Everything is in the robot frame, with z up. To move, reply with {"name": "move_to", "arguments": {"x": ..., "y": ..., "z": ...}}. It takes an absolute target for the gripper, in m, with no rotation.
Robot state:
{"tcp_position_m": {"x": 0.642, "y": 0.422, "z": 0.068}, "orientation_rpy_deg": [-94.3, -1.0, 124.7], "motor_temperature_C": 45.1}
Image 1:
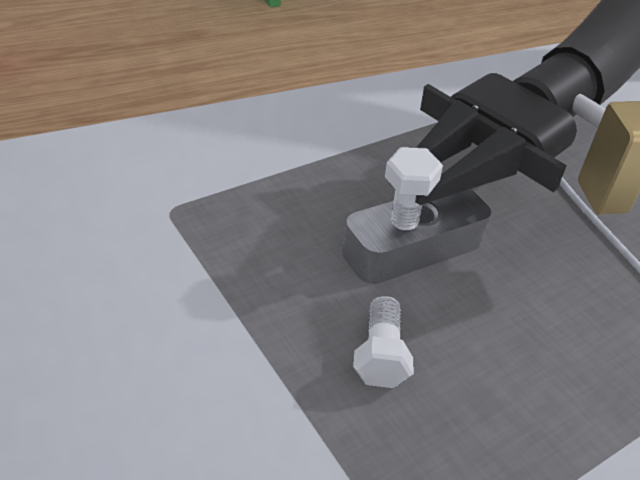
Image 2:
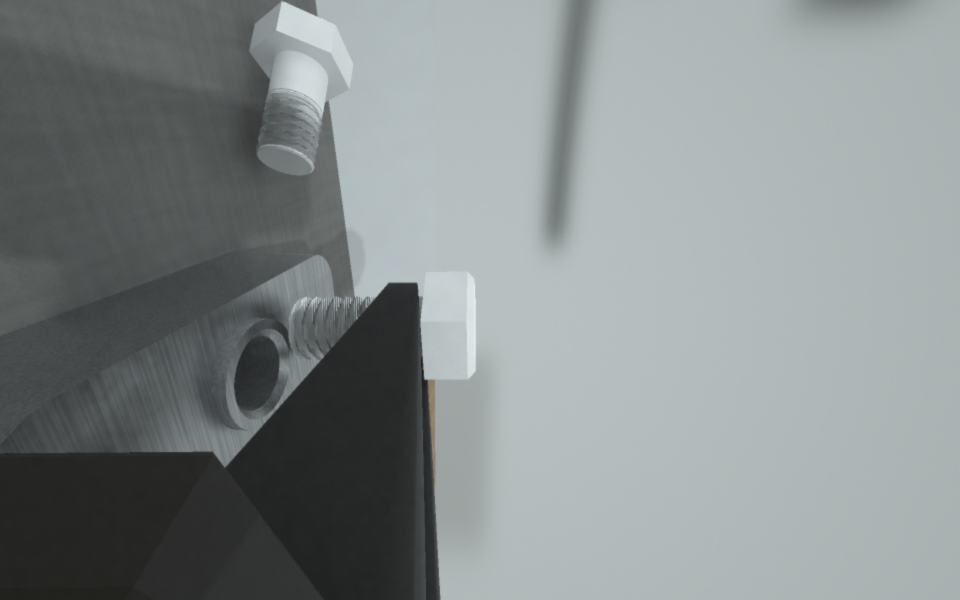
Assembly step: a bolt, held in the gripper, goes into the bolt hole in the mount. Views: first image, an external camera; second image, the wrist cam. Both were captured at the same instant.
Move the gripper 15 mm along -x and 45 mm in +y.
{"name": "move_to", "arguments": {"x": 0.627, "y": 0.467, "z": 0.068}}
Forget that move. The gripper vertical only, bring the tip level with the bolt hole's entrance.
{"name": "move_to", "arguments": {"x": 0.642, "y": 0.422, "z": 0.066}}
